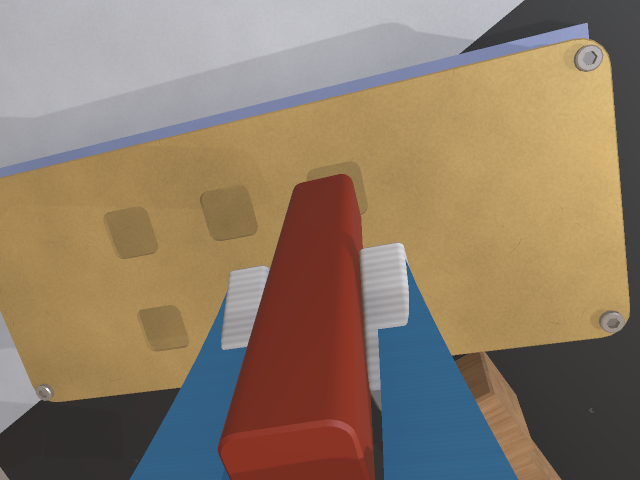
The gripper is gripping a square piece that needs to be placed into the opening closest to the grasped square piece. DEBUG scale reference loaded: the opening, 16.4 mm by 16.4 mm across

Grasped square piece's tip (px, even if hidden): (327, 206)
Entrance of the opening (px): (337, 192)
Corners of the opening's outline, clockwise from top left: (304, 170), (358, 159), (369, 213), (316, 223)
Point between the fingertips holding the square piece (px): (320, 272)
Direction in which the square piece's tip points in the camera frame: [0.05, -0.43, 0.90]
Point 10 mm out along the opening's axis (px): (332, 199)
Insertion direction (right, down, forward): [0.17, -0.29, 0.94]
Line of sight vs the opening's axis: 14.0°
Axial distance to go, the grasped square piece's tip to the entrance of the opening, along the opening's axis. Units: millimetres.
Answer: Unclear from nearly end-on: about 13 to 29 mm. A side view would settle it.
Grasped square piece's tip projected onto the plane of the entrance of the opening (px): (336, 192)
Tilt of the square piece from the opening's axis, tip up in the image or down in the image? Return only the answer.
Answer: Up
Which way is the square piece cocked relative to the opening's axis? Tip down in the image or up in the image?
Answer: Up
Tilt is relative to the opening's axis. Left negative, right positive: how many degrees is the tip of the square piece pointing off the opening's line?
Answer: -6.4°
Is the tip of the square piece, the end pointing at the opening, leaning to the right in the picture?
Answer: No
